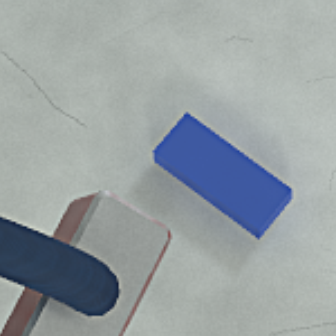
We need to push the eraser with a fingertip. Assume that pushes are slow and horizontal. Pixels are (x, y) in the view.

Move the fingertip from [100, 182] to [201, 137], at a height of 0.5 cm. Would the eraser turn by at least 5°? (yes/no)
yes
